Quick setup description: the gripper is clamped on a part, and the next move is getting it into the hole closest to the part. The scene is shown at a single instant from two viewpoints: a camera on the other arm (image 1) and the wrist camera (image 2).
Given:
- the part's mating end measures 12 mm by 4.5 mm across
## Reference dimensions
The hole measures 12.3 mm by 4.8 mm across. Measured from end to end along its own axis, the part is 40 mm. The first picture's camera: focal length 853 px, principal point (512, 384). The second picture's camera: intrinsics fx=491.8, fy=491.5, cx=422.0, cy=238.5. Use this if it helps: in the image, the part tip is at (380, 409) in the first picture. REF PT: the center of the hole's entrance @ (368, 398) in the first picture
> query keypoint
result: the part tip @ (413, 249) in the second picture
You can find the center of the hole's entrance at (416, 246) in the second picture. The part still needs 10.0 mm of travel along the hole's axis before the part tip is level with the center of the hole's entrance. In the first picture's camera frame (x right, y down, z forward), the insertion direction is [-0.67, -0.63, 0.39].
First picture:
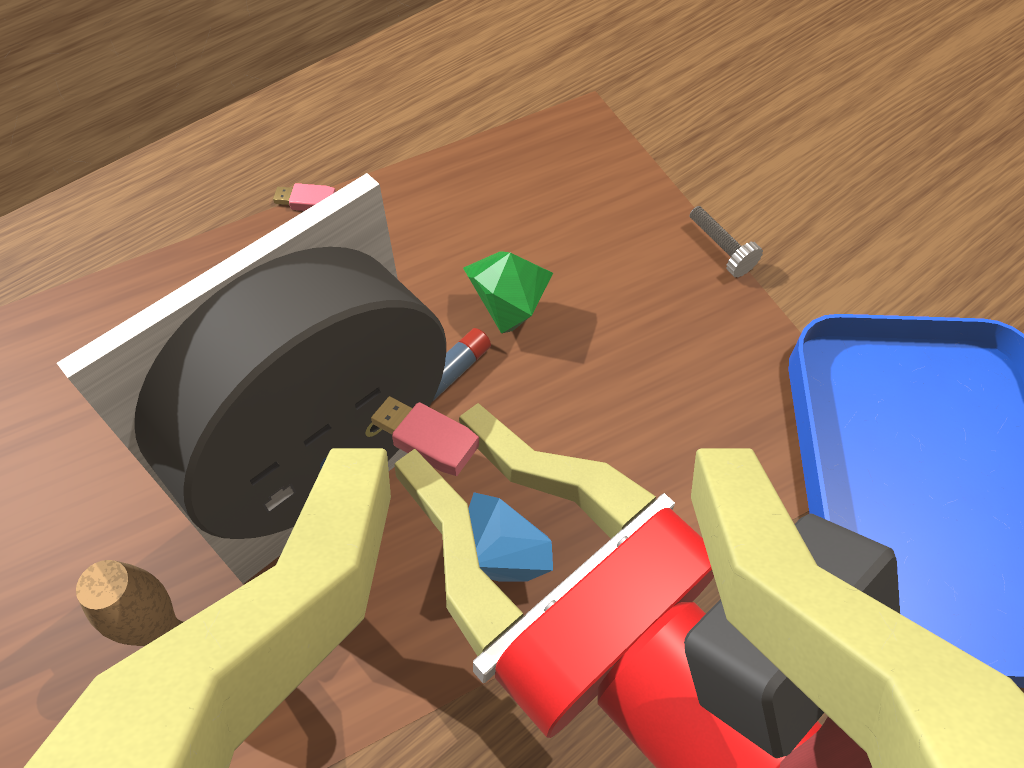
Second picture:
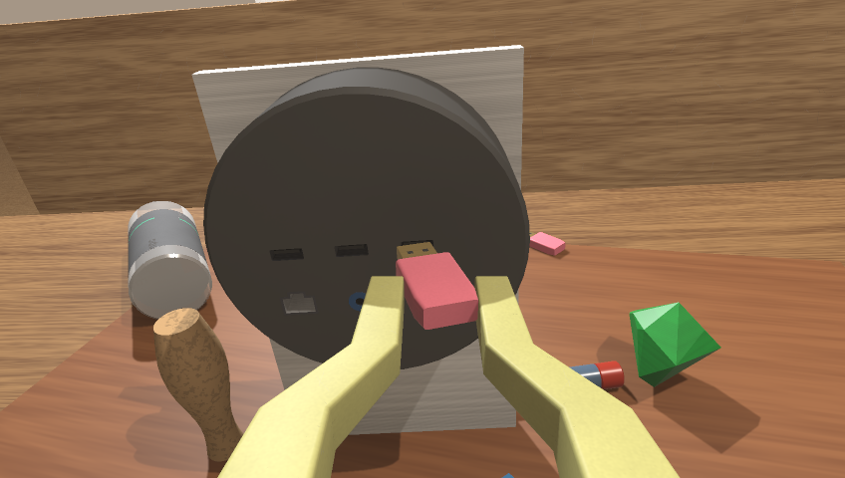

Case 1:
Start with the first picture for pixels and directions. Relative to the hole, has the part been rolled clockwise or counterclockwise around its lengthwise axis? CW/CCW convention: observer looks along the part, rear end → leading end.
clockwise
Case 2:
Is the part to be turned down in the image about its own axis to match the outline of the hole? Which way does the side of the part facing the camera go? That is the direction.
yes
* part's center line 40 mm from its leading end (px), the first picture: (467, 456)
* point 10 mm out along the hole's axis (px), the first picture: (383, 414)
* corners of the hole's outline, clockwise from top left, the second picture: (399, 241), (433, 239), (433, 251), (400, 253)
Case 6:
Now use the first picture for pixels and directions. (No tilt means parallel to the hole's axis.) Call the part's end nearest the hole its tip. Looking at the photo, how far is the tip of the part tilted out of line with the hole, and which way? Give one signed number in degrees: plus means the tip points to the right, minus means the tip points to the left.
-16°
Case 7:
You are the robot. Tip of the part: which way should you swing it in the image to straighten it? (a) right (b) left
a
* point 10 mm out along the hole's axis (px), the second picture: (416, 260)
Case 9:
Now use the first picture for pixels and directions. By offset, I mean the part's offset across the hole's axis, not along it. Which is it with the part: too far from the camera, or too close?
Too close to the camera, 4.6 mm.
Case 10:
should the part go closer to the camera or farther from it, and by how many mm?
farther from the camera, 4.6 mm
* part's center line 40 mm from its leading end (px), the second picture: (451, 314)
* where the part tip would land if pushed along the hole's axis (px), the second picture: (414, 235)
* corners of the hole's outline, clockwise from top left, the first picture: (354, 404), (379, 386), (381, 392), (356, 410)
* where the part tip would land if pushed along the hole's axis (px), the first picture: (364, 393)
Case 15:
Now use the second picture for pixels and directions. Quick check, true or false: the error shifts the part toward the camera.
True
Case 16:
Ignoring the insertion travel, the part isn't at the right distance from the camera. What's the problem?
It's too close to the camera.
